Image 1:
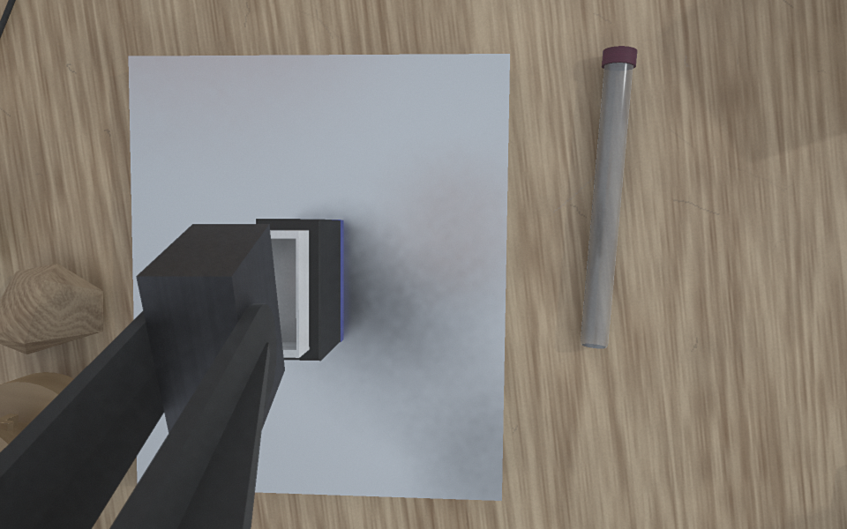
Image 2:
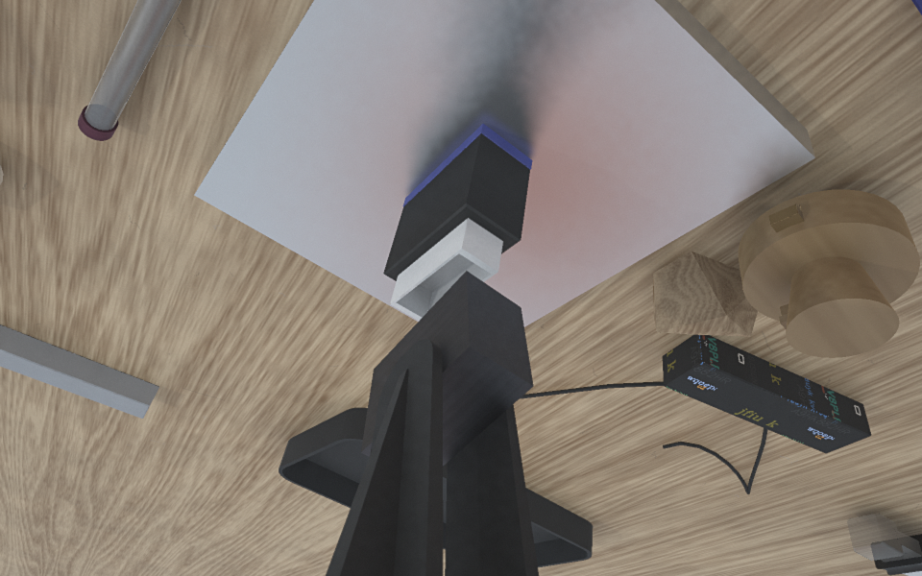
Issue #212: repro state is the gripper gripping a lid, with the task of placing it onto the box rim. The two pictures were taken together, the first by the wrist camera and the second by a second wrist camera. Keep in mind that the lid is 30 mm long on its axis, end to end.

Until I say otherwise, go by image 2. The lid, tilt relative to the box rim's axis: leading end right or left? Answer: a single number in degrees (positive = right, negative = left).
-7
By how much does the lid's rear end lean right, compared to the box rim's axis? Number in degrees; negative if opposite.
+7
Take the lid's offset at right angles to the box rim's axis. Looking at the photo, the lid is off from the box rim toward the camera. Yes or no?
No
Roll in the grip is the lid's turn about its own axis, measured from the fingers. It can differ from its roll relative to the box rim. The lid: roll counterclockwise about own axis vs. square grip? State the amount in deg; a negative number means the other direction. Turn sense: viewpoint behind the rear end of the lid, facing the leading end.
0
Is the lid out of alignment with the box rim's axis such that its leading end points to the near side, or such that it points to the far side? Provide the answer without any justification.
Far side
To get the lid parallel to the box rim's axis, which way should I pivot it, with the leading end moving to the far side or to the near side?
Near side
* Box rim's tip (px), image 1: (276, 294)
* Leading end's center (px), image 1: (241, 300)
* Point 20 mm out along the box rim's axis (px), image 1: (251, 303)
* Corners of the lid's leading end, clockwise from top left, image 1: (193, 223), (269, 223), (285, 369), (216, 369)
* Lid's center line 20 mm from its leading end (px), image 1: (216, 341)
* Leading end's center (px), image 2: (445, 338)
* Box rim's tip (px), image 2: (441, 288)
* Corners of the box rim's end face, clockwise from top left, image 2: (389, 304), (461, 248), (498, 271), (424, 323)
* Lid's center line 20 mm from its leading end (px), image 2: (444, 389)
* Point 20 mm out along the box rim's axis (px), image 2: (428, 348)
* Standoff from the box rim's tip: 14 mm
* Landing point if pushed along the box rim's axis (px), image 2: (453, 296)
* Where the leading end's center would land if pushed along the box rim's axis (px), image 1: (260, 294)
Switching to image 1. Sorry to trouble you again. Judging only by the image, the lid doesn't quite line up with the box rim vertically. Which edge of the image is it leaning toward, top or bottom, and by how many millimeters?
Top, 2 mm
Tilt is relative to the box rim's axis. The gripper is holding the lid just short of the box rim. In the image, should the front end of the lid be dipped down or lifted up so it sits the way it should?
down
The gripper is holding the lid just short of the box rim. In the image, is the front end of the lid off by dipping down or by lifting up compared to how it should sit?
up
